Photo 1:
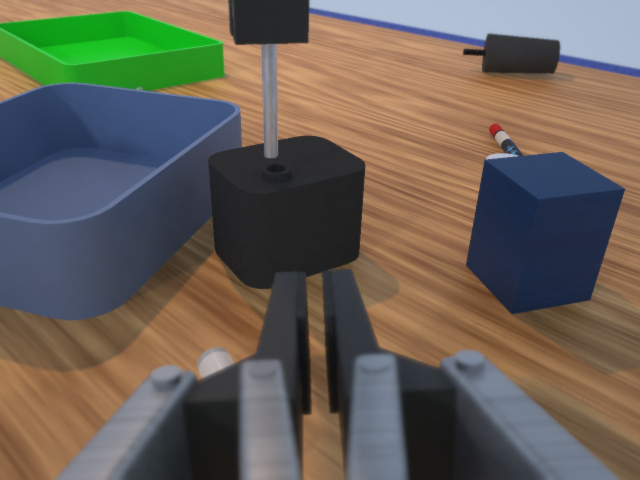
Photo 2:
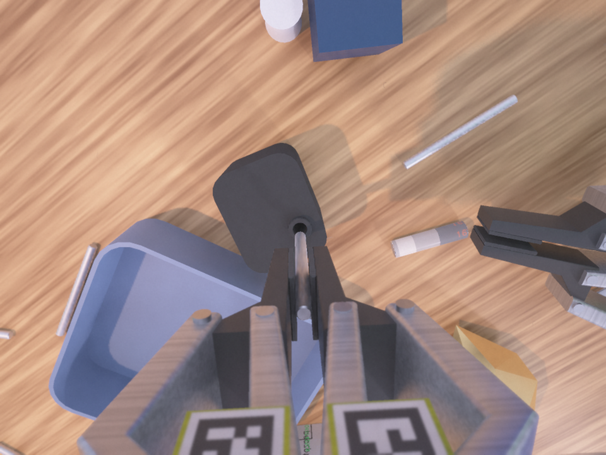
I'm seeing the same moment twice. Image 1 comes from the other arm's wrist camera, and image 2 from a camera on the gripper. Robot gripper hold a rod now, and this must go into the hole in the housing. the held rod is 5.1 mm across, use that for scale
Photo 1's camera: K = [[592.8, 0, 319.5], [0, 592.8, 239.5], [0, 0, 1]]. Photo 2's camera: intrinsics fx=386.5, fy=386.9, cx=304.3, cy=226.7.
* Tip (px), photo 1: [271, 156]
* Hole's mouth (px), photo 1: [276, 167]
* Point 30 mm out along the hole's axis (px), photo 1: [275, 86]
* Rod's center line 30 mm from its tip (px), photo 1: [269, 73]
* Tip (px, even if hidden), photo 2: [300, 236]
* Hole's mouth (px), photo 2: [300, 229]
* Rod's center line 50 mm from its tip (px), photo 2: [302, 286]
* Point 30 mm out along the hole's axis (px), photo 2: [301, 253]
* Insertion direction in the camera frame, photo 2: [-0.03, -0.32, 0.95]
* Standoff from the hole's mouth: 4.5 mm
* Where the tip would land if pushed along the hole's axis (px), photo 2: [300, 233]
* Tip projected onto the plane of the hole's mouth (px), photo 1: [271, 168]

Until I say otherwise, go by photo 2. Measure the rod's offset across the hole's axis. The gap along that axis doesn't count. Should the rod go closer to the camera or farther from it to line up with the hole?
Closer

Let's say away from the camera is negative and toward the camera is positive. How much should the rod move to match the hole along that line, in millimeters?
+1.8 mm

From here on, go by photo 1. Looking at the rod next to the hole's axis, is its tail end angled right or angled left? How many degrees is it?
0 degrees
